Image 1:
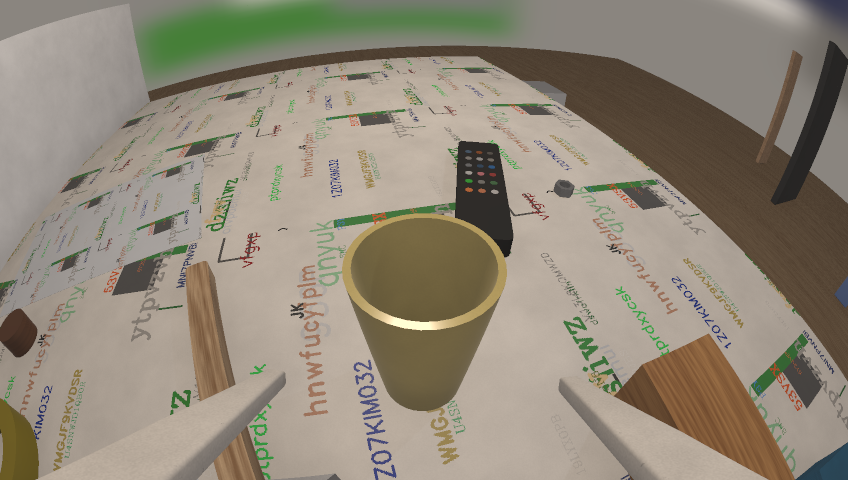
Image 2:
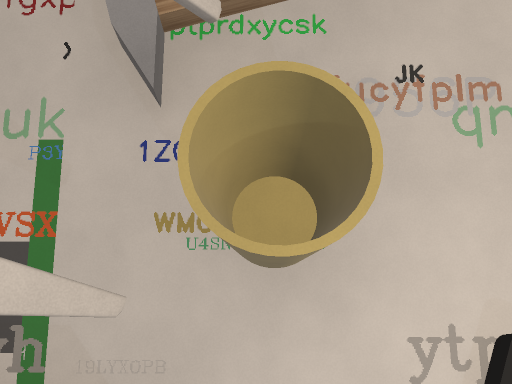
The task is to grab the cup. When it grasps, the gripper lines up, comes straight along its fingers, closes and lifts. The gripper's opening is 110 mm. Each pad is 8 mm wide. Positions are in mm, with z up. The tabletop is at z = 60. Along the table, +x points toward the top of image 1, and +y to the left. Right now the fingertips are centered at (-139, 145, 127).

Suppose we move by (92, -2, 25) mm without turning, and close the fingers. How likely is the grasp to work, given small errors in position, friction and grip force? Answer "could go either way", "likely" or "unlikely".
unlikely

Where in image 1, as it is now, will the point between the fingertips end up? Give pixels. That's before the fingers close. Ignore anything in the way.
(427, 197)

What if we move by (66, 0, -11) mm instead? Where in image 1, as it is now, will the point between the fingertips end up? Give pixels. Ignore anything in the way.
(422, 282)

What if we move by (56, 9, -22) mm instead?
(404, 310)

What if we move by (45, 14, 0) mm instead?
(391, 298)

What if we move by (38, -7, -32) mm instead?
(434, 350)
